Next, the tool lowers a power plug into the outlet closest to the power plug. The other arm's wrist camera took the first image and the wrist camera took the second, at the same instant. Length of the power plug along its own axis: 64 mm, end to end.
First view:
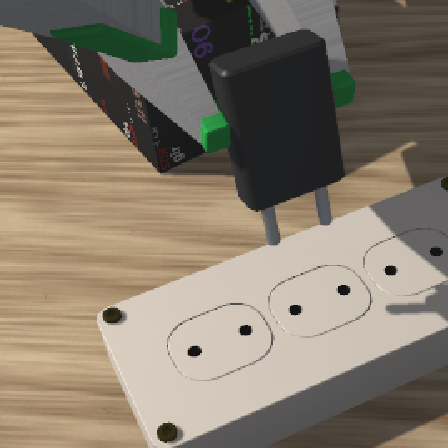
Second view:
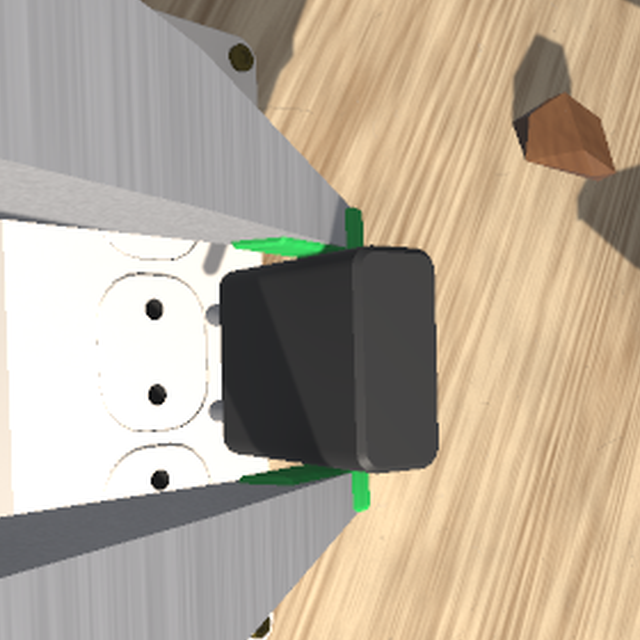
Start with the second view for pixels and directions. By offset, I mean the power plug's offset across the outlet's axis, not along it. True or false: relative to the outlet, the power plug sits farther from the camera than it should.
False
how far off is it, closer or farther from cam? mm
closer, 6.6 mm
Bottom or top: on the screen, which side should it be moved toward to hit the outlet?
top
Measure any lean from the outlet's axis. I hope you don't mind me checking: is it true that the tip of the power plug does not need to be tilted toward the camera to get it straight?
No
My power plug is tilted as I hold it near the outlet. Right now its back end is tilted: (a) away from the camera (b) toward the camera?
b
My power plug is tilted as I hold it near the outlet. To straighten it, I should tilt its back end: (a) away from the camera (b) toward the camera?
a
